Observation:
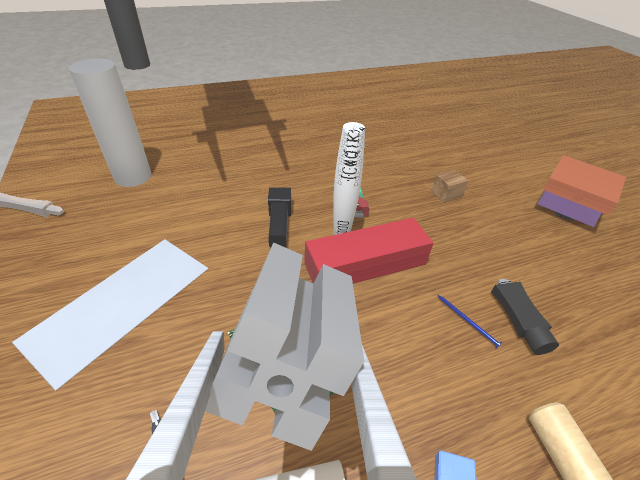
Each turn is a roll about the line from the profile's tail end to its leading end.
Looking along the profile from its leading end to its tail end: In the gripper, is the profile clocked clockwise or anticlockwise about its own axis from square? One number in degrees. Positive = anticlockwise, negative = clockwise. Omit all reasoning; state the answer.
21.4
